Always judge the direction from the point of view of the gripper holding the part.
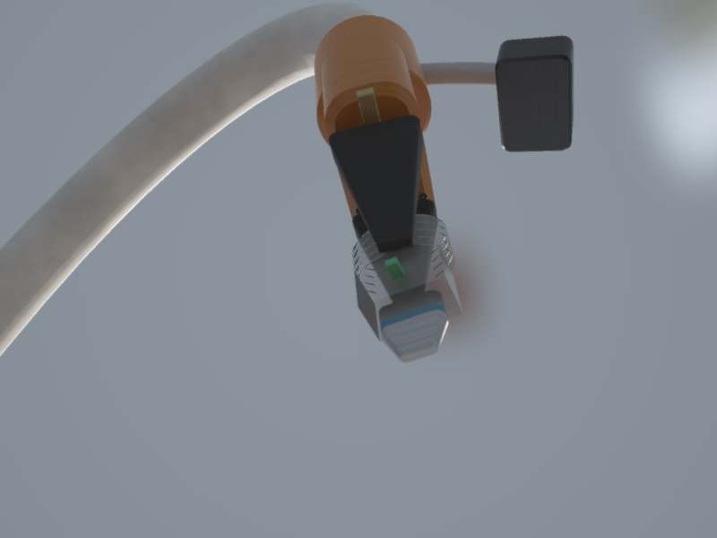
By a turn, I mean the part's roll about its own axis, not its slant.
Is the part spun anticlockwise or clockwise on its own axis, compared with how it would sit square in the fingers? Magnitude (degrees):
11 degrees clockwise

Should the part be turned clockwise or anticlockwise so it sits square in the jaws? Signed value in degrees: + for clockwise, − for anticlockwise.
-11
